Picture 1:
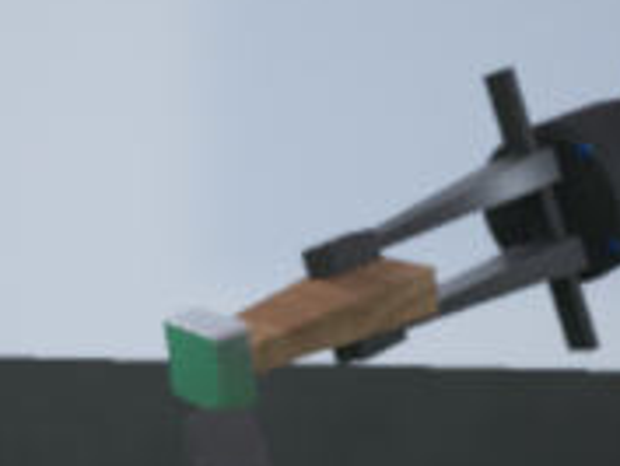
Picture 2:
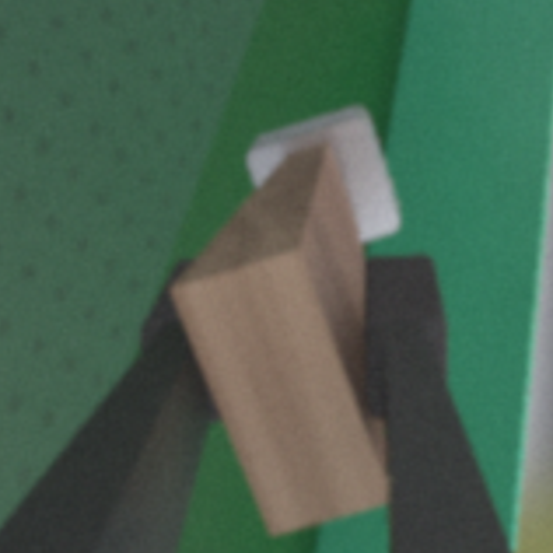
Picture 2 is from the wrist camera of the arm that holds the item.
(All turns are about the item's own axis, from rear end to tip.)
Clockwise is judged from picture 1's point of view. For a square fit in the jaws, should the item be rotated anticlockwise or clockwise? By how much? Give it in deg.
17 deg anticlockwise
